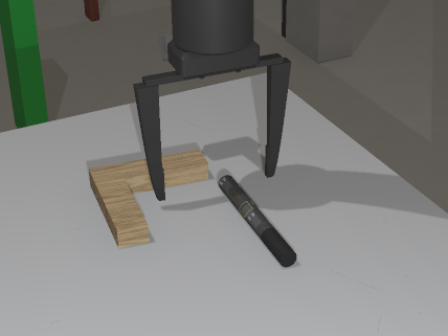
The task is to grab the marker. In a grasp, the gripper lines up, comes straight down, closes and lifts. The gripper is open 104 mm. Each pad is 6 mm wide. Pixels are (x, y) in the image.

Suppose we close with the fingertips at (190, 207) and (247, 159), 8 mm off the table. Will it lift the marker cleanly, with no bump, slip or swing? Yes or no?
No
